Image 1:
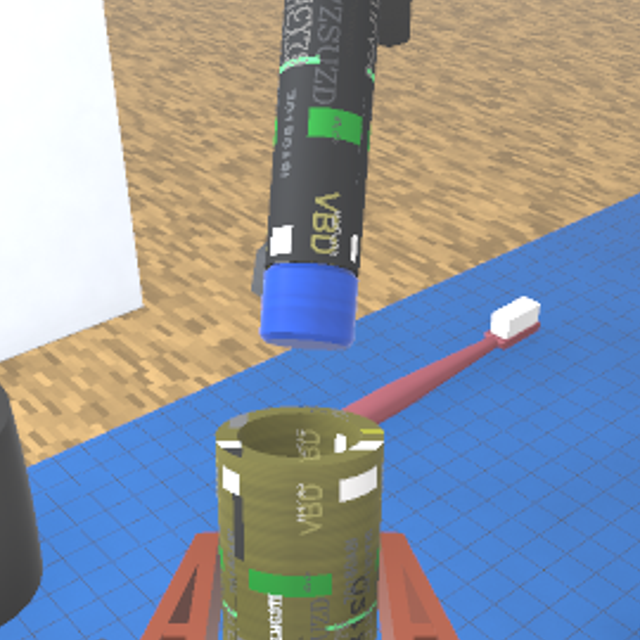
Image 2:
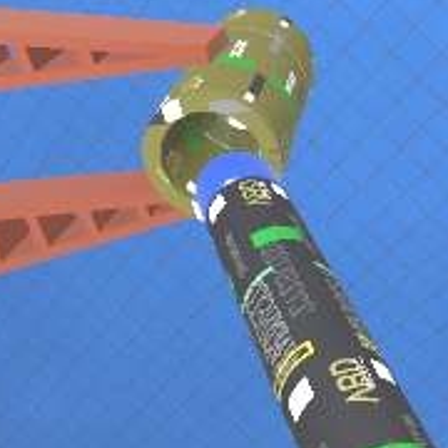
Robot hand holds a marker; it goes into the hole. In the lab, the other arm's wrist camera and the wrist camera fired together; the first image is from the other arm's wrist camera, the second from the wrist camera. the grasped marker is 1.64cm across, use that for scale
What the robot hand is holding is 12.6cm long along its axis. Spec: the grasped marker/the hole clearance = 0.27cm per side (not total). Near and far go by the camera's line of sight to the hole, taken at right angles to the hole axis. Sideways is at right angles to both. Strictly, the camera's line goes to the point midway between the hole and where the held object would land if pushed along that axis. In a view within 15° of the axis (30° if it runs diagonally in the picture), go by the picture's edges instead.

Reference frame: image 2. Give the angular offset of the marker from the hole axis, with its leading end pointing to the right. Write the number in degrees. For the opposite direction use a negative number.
-19.8

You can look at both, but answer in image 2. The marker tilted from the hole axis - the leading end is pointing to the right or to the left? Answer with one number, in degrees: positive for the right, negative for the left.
-19.8

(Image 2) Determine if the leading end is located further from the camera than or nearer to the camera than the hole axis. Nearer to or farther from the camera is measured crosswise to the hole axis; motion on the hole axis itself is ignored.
Nearer

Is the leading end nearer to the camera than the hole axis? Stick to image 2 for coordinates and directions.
Yes
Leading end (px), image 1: (306, 344)
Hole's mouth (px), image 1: (299, 433)
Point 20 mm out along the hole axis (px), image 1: (299, 318)
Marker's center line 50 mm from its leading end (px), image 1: (329, 48)
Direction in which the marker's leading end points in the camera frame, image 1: [-0.08, 0.99, 0.07]
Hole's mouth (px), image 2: (212, 160)
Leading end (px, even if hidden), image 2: (236, 188)
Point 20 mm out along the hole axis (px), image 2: (191, 203)
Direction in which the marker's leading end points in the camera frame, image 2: [-0.37, -0.52, 0.77]
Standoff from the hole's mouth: 14 mm
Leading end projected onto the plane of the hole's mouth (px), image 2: (247, 160)
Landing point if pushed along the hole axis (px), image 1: (305, 419)

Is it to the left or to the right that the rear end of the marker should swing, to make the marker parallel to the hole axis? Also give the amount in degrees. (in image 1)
Left, 4.4°

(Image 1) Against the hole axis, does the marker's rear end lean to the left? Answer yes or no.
No
